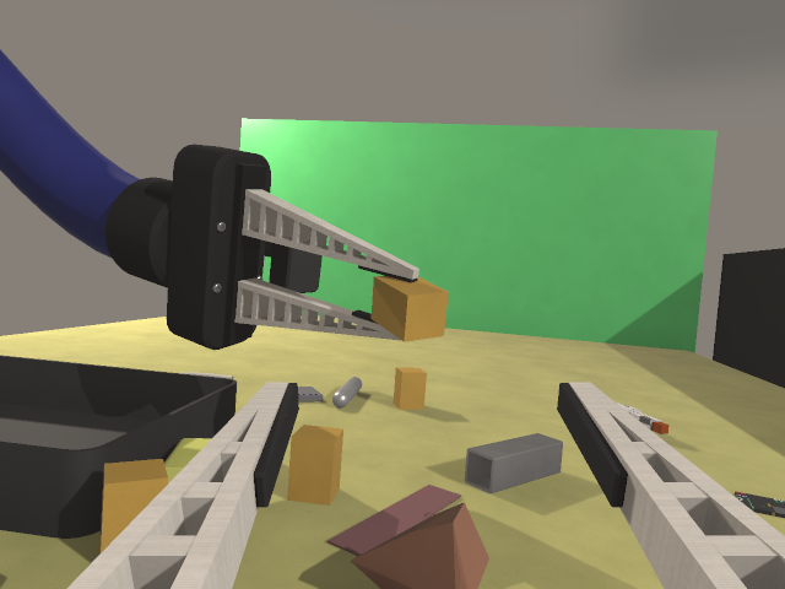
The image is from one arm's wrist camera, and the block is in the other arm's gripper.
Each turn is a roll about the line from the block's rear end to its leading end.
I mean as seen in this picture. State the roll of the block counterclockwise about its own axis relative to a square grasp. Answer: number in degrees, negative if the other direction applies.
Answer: 4.8
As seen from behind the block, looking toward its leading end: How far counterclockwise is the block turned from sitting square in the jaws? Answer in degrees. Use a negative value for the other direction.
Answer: -4.8
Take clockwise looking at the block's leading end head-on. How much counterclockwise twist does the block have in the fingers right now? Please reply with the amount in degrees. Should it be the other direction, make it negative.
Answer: 4.8
